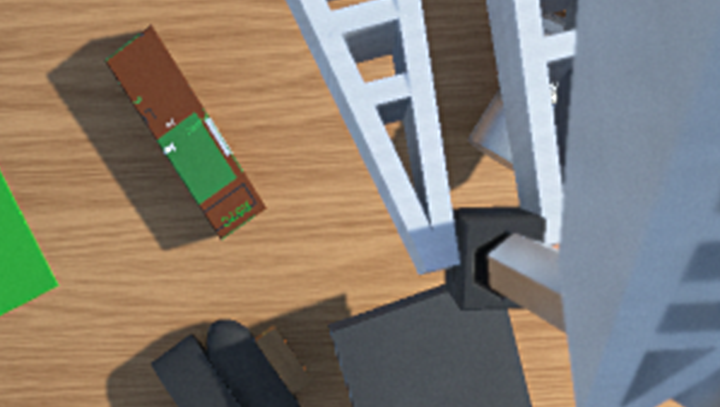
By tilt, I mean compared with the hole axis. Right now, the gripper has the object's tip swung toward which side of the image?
Left
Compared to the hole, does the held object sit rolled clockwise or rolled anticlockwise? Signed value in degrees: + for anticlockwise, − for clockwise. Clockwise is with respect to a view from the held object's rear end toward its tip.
+9
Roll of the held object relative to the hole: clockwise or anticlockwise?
anticlockwise
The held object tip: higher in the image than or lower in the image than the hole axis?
higher
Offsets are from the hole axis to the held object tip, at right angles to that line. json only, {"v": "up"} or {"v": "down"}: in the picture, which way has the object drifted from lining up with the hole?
{"v": "up"}
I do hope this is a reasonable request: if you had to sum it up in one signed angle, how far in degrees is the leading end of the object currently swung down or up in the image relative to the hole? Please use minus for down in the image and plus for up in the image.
+2°
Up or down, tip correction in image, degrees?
Down 2°
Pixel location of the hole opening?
(503, 265)
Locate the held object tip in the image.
(515, 264)
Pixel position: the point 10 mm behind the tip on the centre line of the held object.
(539, 277)
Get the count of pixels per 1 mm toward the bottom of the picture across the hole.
7.1
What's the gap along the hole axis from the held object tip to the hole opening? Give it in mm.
Unclear from nearly end-on: about 8 to 27 mm. A side view would help.
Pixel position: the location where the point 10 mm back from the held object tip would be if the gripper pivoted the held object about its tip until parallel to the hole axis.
(527, 273)
